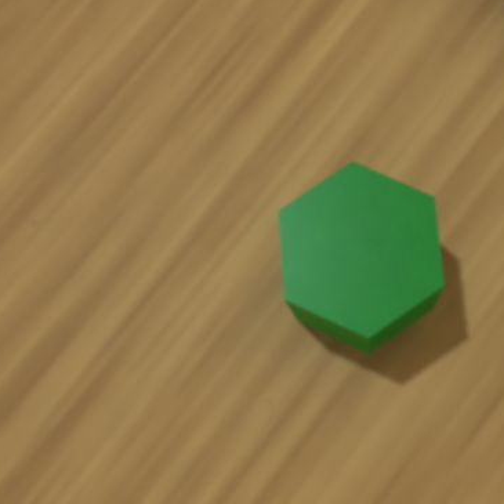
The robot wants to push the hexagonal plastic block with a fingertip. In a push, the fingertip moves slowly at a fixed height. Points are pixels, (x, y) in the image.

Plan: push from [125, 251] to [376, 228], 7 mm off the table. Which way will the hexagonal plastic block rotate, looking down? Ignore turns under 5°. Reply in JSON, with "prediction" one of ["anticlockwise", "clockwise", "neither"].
{"prediction": "clockwise"}
